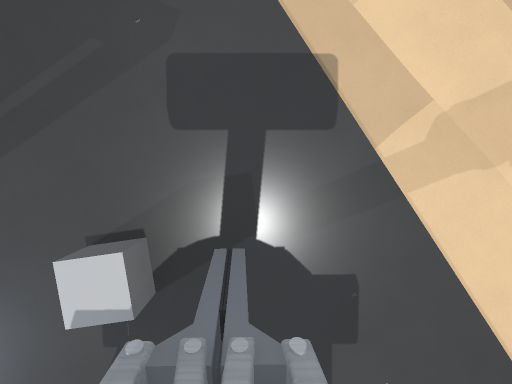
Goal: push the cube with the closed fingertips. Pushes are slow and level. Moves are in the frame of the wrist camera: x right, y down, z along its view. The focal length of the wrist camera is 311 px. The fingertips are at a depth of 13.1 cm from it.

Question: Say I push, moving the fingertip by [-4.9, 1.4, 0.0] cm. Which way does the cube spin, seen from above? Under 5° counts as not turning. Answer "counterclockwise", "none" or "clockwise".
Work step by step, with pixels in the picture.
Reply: The push goes from [230, 262] to [114, 295].
In the picture, it goes mostly left.
The center of mass is at [109, 279].
The push's line passes below the center of mass.
Pushing left, below the center of mass, turns it clockwise.
Answer: clockwise
